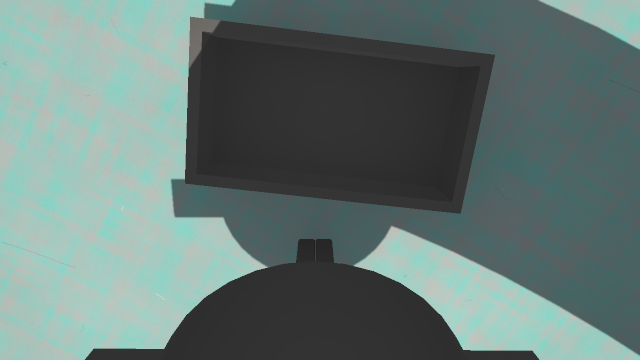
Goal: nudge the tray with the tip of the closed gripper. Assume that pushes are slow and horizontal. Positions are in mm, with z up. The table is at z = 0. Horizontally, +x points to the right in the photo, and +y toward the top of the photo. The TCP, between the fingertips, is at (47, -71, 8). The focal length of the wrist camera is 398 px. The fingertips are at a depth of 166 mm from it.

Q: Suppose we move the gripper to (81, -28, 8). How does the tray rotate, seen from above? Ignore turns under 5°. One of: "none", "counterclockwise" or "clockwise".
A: counterclockwise
